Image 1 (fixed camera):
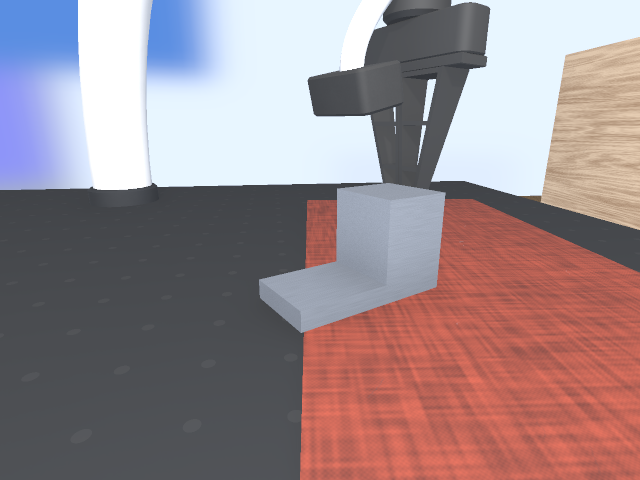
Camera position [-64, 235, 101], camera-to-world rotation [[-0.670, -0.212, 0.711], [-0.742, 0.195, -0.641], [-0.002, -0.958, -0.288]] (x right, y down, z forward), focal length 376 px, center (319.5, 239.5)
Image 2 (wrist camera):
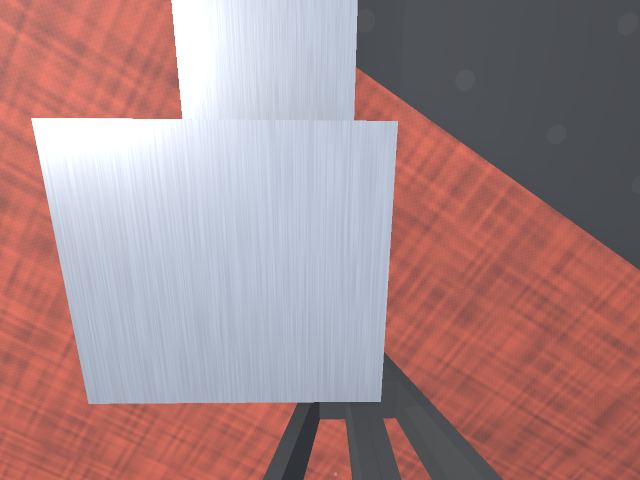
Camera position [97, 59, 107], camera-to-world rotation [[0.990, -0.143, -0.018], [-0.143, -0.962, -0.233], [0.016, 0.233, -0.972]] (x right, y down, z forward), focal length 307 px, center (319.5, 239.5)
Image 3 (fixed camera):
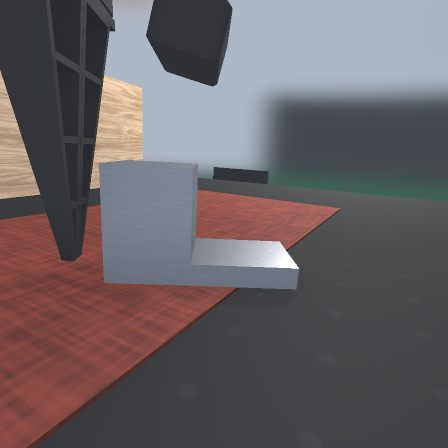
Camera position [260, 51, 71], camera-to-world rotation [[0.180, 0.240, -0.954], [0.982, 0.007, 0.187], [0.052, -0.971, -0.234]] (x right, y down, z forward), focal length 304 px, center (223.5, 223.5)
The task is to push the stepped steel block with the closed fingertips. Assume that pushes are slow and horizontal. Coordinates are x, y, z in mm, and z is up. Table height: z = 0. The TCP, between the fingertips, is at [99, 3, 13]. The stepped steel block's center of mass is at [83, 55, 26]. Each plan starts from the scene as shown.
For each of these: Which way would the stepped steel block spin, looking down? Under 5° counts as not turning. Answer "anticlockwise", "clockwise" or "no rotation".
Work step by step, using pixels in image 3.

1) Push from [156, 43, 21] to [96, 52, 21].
Center of mass: [173, 226]
Path: [143, 289] to [168, 240]
Looking along the push, its line passes 1 mm left of the center of mass.
That leaves almost no lever to turn it.
Answer: no rotation

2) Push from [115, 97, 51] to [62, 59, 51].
Center of mass: [173, 226]
Path: [259, 193] to [178, 180]
Looking along the push, its line passes 15 mm right of the center of mass.
Pushing on the right turns it counterclockwise.
Answer: anticlockwise

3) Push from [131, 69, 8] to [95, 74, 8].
Center of mass: [173, 226]
Path: [205, 289] to [206, 261]
Looking along the push, its line passes 21 mm right of the center of mass.
Pushing on the right turns it counterclockwise.
Answer: anticlockwise

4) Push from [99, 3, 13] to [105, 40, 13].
Center of mass: [173, 226]
Path: [71, 257] to [145, 260]
Looking along the push, its line passes 23 mm right of the center of mass.
Pushing on the right turns it counterclockwise.
Answer: anticlockwise

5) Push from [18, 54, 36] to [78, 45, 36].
Center of mass: [173, 226]
Path: [170, 194] to [156, 208]
Looking along the push, its line passes 10 mm right of the center of mass.
Pushing on the right turns it counterclockwise.
Answer: anticlockwise
